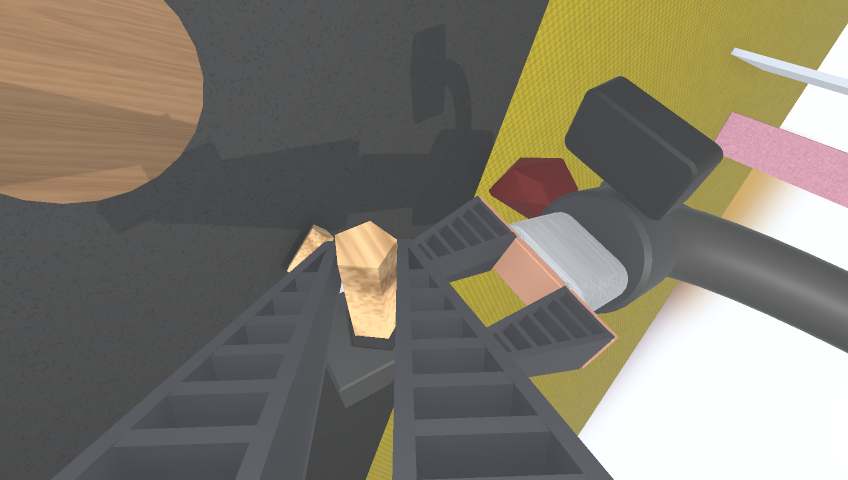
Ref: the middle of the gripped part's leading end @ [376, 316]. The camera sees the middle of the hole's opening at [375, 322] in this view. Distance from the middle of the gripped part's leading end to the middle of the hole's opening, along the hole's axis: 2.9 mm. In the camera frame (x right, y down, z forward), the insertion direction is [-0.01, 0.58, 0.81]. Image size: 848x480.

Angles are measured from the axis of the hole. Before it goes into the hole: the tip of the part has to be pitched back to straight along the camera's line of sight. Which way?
Away from the lens

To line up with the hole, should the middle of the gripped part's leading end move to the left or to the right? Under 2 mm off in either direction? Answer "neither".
neither
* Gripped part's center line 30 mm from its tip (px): [365, 258]
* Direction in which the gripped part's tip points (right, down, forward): [0.03, 0.67, 0.74]
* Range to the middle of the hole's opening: 16.2 cm
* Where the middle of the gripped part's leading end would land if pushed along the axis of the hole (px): [376, 320]
